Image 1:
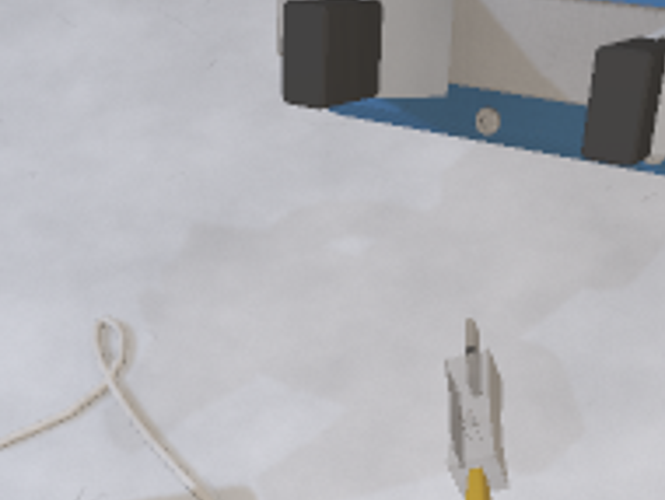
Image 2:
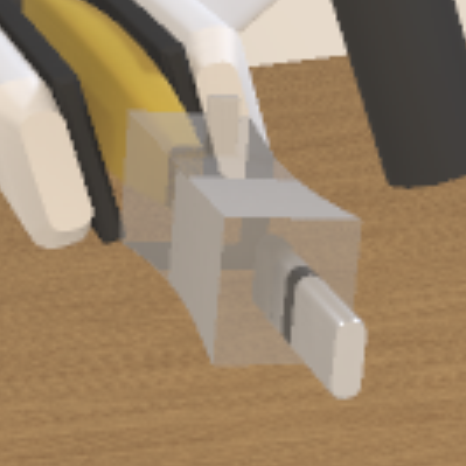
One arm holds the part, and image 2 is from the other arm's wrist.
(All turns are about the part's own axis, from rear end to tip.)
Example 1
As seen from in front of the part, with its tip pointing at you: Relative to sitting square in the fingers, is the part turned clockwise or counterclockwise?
Clockwise

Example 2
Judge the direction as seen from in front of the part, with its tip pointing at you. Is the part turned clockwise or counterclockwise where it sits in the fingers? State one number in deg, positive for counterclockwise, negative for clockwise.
-19

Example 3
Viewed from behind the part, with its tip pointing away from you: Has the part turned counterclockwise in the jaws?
Yes

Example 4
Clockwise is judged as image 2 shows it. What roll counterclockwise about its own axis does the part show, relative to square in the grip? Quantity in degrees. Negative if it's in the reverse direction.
-19
